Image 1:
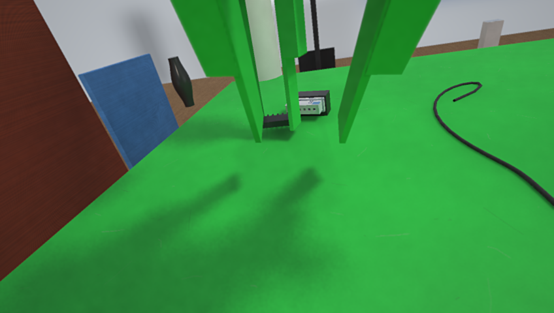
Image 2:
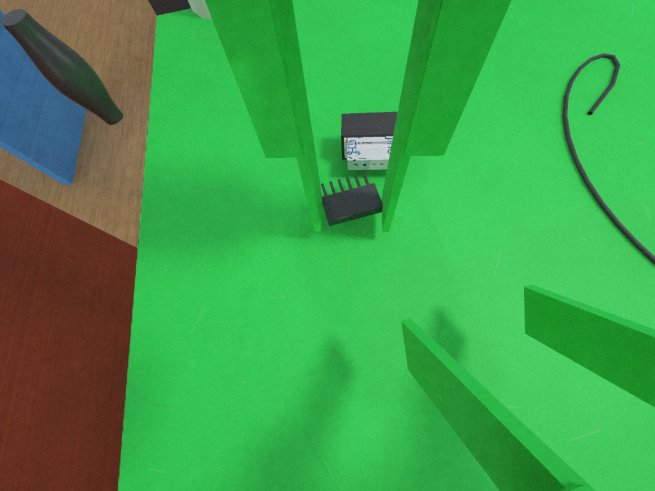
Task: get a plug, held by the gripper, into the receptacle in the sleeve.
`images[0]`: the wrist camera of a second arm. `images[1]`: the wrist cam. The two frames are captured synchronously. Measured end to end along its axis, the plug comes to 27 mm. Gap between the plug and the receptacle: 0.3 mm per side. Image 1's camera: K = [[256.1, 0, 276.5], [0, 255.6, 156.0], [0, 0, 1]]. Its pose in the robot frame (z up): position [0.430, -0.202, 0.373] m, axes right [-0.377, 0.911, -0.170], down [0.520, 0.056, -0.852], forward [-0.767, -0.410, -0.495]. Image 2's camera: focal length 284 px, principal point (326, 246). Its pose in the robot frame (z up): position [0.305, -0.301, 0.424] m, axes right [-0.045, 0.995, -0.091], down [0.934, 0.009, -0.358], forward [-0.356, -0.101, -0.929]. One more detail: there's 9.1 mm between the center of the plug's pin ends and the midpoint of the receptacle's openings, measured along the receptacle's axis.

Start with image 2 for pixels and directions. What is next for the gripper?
Swing the plug's rear end 17.2° left, pivoting on its leading end. Shift the plug 20 mm right. Then slide it straight in.

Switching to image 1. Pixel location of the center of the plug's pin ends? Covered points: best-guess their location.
(280, 113)

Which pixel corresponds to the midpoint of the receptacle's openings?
(301, 109)

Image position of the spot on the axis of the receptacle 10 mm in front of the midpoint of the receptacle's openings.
(298, 113)

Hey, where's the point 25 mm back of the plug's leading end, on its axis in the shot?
(278, 123)

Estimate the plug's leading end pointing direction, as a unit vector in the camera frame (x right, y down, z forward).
[0.09, -0.50, 0.86]

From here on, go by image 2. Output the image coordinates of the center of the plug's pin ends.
(342, 178)

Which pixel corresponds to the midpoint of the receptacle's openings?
(377, 164)

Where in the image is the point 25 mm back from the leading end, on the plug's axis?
(355, 214)

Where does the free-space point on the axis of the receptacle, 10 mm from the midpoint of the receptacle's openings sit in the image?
(377, 179)

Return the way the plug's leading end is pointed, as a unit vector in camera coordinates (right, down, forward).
[-0.25, -0.89, 0.39]

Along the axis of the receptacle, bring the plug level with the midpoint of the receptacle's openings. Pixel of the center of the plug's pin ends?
(343, 165)

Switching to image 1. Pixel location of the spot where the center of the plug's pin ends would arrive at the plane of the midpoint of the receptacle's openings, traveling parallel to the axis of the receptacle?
(283, 110)

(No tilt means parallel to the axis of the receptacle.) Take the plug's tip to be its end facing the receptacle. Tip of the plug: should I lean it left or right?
Right.

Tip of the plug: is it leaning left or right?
Left.
